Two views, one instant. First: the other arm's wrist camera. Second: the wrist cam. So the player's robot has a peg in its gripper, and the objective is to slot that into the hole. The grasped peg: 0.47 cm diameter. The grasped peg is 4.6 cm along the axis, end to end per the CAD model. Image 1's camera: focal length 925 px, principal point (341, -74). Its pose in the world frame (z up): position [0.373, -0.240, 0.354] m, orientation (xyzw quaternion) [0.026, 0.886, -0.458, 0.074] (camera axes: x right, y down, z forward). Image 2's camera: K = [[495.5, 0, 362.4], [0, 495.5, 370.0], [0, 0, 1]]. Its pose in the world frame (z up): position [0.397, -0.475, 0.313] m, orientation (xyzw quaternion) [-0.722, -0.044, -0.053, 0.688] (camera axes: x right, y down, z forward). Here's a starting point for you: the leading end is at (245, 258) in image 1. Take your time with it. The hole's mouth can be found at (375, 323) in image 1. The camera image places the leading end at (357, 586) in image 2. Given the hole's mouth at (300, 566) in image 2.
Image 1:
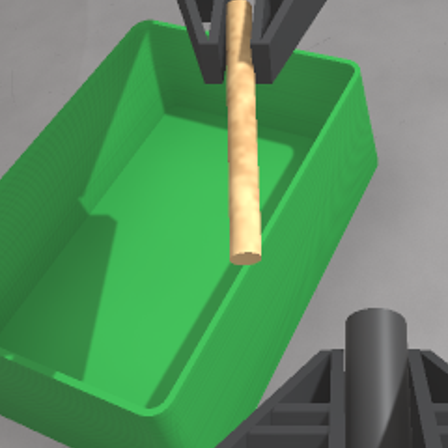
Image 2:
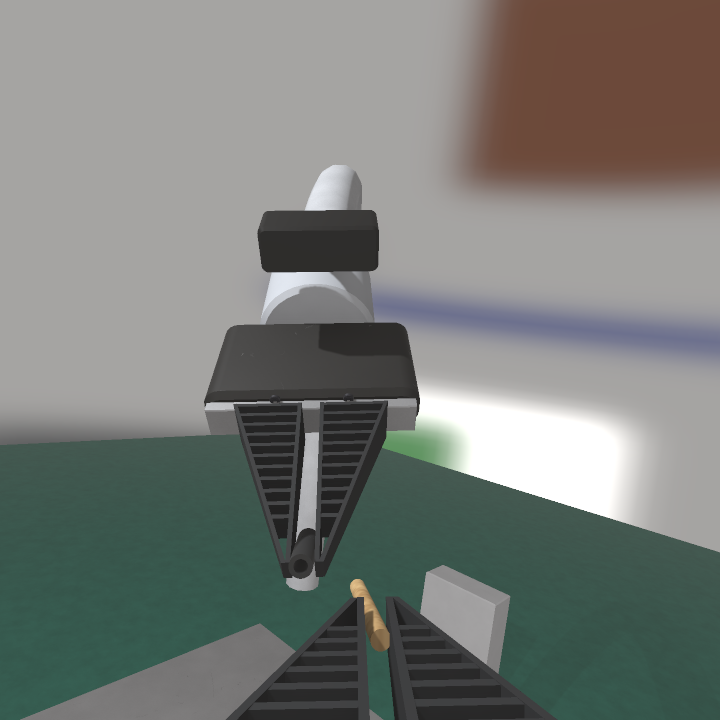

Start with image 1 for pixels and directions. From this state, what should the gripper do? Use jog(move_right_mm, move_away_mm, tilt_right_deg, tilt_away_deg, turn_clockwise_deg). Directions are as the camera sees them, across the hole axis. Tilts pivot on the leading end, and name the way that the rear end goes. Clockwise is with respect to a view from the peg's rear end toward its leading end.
jog(18.8, -3.4, 7, 9, 0)
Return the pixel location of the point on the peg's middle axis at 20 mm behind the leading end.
(242, 137)
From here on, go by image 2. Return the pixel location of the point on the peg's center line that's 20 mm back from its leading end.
(365, 605)
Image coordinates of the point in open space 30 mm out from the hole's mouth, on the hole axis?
(288, 609)
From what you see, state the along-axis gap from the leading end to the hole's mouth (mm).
11
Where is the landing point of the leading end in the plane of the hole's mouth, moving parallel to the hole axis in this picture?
(357, 572)
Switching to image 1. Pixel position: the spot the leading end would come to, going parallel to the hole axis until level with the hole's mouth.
(238, 331)
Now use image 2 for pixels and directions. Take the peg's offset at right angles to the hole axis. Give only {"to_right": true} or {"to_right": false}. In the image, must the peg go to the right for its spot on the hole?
{"to_right": false}
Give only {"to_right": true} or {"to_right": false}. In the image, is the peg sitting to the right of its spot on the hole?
{"to_right": true}
